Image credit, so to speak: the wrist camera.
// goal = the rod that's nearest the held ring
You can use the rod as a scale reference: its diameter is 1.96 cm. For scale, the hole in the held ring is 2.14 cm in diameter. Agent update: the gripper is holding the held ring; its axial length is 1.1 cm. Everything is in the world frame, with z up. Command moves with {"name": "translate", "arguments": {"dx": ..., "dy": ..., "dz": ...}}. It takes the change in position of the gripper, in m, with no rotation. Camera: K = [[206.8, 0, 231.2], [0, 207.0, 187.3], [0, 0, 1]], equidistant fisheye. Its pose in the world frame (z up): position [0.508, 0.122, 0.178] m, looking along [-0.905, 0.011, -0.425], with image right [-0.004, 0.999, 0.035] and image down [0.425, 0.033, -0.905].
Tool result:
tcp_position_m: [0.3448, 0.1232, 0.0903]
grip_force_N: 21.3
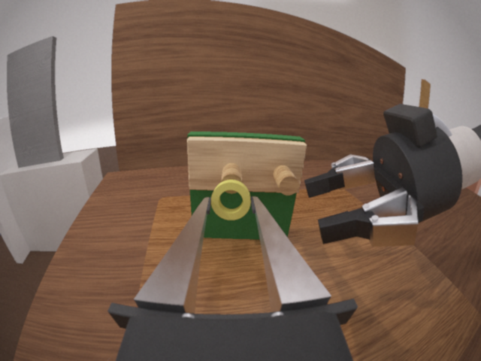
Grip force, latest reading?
21.3 N
